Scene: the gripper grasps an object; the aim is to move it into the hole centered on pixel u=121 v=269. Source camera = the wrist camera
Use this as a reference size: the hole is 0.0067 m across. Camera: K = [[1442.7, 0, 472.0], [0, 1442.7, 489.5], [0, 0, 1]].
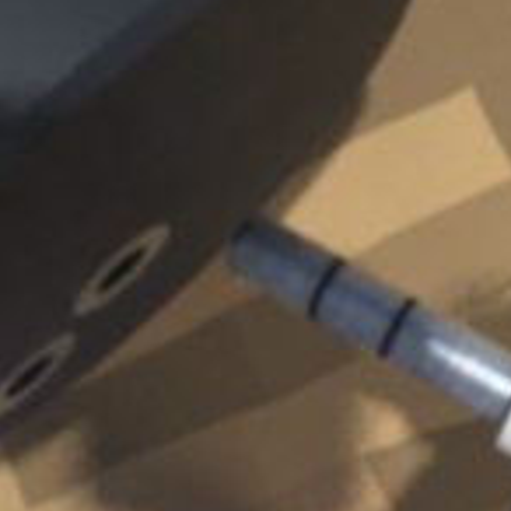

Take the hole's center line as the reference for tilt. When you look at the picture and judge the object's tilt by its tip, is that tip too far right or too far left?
The tip is too far left.
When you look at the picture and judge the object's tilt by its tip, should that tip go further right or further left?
The tip should go further right.
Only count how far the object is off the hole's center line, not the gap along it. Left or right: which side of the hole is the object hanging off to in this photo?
right
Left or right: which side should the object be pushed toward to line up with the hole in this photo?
left
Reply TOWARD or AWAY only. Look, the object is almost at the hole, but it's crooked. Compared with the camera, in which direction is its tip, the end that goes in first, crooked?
AWAY
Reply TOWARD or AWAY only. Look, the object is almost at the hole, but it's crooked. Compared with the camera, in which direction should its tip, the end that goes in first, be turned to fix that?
TOWARD
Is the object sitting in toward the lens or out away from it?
in
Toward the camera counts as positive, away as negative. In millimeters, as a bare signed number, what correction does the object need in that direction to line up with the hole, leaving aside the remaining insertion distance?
-9
